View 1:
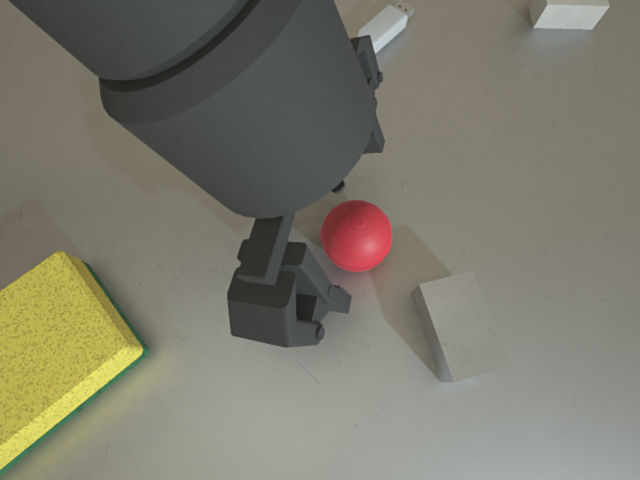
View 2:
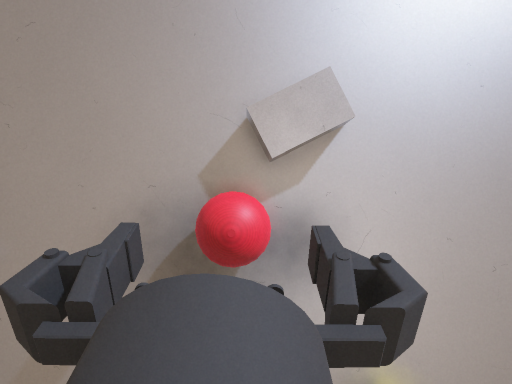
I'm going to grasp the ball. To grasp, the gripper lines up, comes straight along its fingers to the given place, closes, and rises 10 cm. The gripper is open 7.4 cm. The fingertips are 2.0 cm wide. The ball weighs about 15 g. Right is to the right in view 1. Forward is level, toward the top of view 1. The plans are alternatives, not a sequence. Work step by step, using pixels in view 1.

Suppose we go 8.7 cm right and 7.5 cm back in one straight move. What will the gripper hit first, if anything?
Path of the gripper's tip: (348, 218) to (567, 387)
Height above the table: 3.0 cm to 3.0 cm
Nothing is in the way.
Answer: Nothing

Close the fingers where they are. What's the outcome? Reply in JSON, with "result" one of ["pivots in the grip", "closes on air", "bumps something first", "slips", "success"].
Open fingertips: (331, 293) and (363, 154)
Their height above the table: 3.0 cm
Way in: clear.
The fingers overlap it by 0.4 cm from their tips.
They meet a corner or a slope.
That's too steep for friction to hold.
Answer: {"result": "slips"}

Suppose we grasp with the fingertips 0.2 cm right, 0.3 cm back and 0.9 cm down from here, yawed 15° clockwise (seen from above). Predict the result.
Open fingertips: (315, 296) and (383, 175)
Their height above the table: 2.1 cm
Way in: clear.
The fingers overlap it by 1.4 cm from their tips.
Width at the pads: 3.4 cm
Once gripped, the pads press on it about 10° from head-on.
Weight: about 15 g
Center of mass: (356, 235)
The pads can hold that.
Answer: It's held firmly, and lifts cleanly.

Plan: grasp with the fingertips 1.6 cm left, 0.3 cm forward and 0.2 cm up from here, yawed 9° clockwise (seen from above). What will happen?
Open fingertips: (281, 281) and (342, 149)
Their height above the table: 3.3 cm
Way in: clear.
Between the pads: nothing. They close 0.5 cm short of it.
Answer: The fingers miss it, and close on air.
